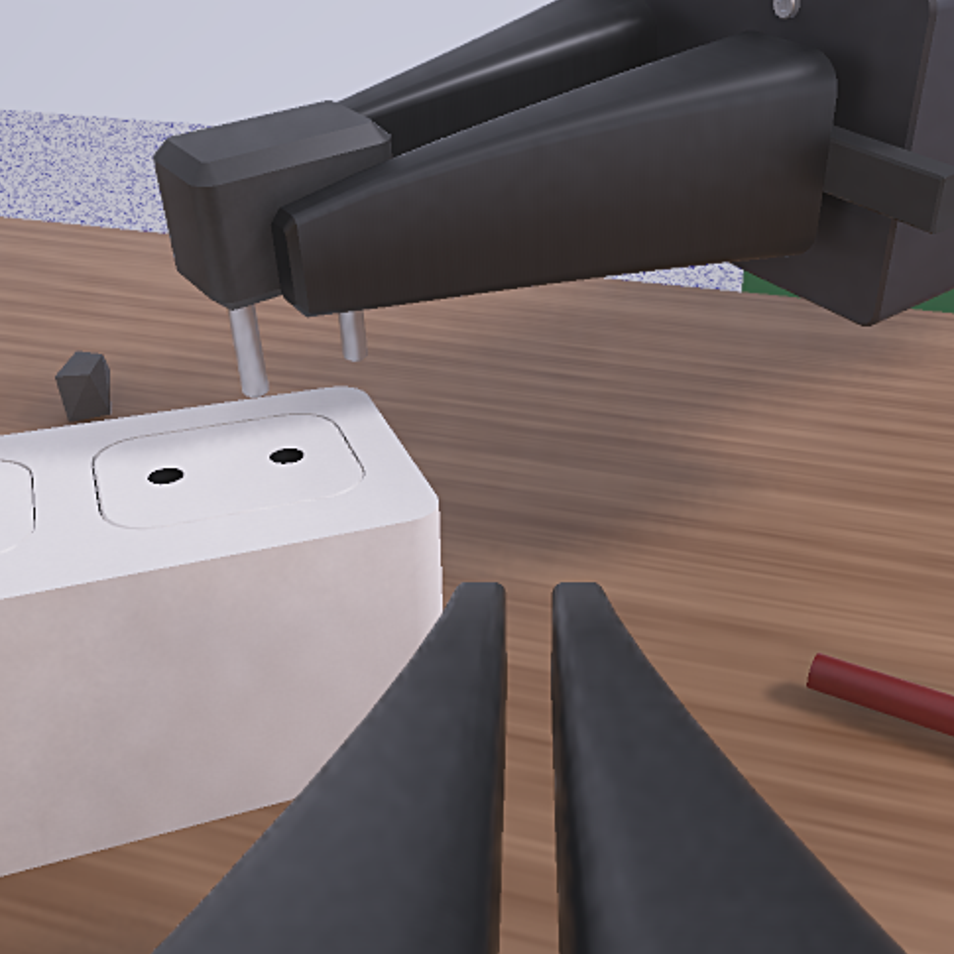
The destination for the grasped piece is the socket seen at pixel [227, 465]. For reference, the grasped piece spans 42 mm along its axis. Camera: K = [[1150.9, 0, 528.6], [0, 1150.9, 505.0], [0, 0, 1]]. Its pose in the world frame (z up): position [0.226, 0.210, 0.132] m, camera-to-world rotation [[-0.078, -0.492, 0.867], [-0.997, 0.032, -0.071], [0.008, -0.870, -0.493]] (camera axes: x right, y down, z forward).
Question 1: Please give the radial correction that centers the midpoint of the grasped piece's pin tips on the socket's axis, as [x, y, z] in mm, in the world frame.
[-17.9, 11.7, 0.0]
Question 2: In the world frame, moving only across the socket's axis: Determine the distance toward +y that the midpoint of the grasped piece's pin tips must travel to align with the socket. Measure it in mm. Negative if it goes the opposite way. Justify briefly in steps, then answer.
Move to the right ≈ -14.4 mm, along [0.16, -0.99, 0.00]
Move further from the camera ≈ -15.8 mm, along [0.99, 0.16, 0.00]
y: -14.4 × -0.99 + -15.8 × 0.16 = 11.7 mm
Answer: 11.7
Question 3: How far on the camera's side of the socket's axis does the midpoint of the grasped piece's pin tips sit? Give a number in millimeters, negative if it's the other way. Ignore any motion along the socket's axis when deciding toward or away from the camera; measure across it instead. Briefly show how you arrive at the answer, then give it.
Tip at (307, 374), socket at (227, 465)
Gap along the axis ≈ 7.9 mm
Pushed straight in, it lands at (311, 416)
Its miss has a component of 41.3 px further from the camera
Scale that way ≈ 2.62 px/mm
Offset = 41.3 / 2.62 = 15.8 mm
Answer: -15.8
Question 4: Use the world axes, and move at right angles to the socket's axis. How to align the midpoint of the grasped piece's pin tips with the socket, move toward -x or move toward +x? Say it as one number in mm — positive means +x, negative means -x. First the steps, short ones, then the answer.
Move to the right ≈ -14.4 mm, along [0.16, -0.99, 0.00]
Move further from the camera ≈ -15.8 mm, along [0.99, 0.16, 0.00]
x: -14.4 × 0.16 + -15.8 × 0.99 = -17.9 mm
Answer: -17.9
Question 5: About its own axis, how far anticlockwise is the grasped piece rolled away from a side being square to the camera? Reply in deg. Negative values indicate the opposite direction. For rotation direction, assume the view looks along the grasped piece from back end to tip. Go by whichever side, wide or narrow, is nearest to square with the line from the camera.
24
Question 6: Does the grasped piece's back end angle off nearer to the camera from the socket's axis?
Yes
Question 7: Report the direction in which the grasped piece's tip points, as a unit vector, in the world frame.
[0.13, -0.03, -0.99]
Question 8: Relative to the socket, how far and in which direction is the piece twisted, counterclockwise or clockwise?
It's twisted 15° counterclockwise.
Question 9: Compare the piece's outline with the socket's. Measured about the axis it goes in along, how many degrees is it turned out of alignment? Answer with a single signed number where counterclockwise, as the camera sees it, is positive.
+15 degrees
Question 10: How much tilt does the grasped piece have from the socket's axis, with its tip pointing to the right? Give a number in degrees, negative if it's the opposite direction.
3
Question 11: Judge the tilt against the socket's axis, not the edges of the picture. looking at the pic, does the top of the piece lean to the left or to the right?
left
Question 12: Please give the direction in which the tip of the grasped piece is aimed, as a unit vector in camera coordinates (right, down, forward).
[0.01, 0.80, 0.60]
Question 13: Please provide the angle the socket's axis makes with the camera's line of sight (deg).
63
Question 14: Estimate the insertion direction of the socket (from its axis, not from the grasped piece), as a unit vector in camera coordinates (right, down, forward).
[-0.01, 0.87, 0.49]
